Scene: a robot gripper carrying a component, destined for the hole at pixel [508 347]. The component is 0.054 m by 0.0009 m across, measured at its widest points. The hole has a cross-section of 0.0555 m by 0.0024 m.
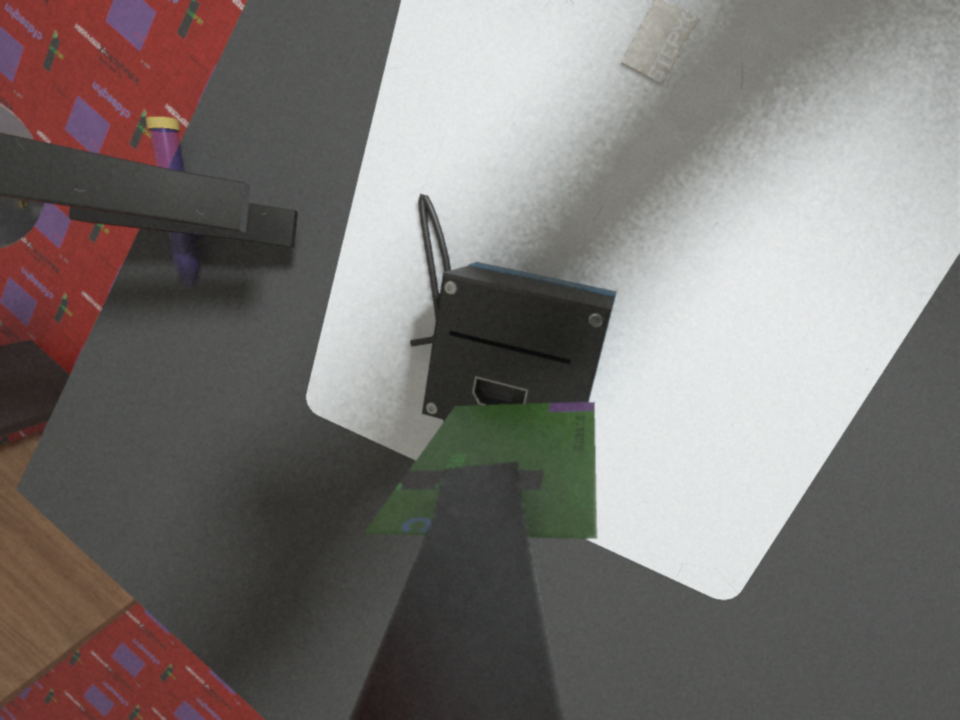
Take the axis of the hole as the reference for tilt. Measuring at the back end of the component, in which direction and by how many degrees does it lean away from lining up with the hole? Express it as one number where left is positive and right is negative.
-3.8°

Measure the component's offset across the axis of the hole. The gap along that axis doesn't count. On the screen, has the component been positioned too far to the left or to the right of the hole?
It has been positioned too far to the right.

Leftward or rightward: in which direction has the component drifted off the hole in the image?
Rightward

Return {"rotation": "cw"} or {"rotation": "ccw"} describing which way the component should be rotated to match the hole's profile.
{"rotation": "cw"}

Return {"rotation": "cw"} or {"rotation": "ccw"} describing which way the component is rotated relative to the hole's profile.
{"rotation": "ccw"}

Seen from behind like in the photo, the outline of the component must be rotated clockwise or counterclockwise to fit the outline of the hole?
clockwise

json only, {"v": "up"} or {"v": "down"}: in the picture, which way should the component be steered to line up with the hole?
{"v": "up"}

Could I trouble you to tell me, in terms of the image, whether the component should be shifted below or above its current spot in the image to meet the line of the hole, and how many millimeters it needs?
Above, 14.7 mm
